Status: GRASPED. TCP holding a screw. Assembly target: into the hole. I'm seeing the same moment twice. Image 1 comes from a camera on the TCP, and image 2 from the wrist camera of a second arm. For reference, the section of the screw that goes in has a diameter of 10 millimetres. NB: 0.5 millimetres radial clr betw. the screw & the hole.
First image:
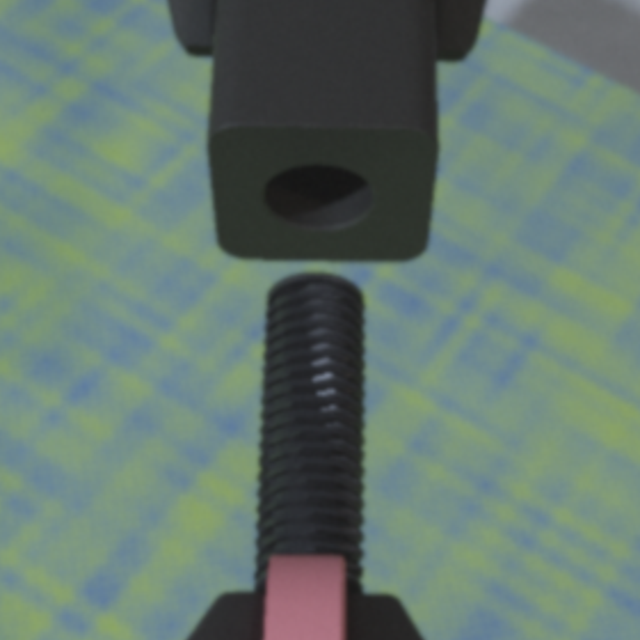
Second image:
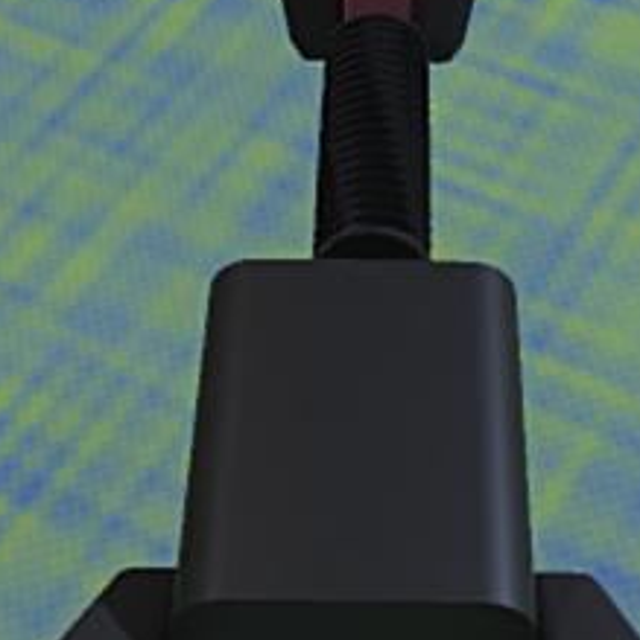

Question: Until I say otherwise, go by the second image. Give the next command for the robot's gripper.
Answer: It's lined up and straight, so slide it straight in.
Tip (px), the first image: (315, 296)
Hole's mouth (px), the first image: (318, 198)
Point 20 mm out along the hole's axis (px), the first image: (314, 371)
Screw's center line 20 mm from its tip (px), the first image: (311, 484)
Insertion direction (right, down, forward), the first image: [0.00, -0.85, 0.52]
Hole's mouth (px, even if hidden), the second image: (368, 372)
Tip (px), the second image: (371, 274)
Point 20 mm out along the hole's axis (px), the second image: (372, 200)
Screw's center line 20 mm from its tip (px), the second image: (375, 120)
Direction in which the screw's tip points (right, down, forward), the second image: [0.00, 0.65, -0.76]
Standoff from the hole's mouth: 11.4 mm
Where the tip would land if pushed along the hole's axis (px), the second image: (369, 375)
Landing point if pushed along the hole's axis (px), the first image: (317, 201)
